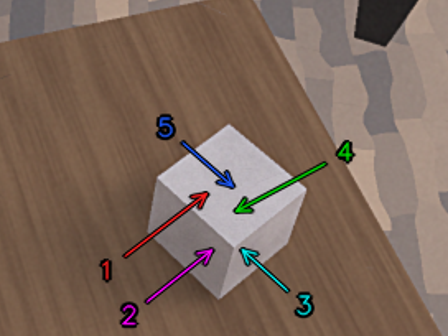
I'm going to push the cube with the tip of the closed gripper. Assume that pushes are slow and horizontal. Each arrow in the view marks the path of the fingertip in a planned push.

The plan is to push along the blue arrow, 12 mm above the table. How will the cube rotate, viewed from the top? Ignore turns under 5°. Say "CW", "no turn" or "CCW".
CW
